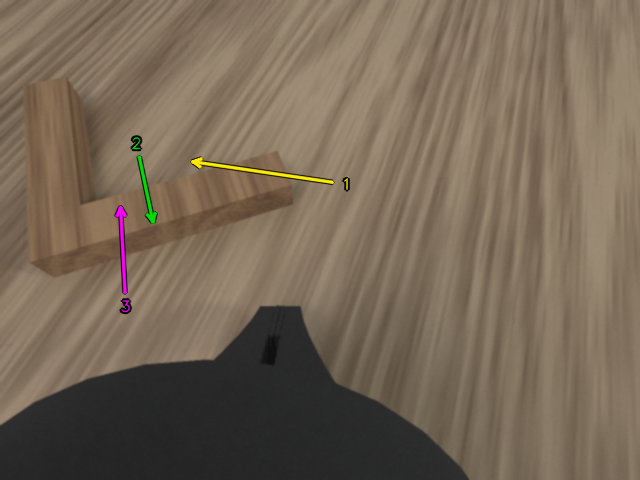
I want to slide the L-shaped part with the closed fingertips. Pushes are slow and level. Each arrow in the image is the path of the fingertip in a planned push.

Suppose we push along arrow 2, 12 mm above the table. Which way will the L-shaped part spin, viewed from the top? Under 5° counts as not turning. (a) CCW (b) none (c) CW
c
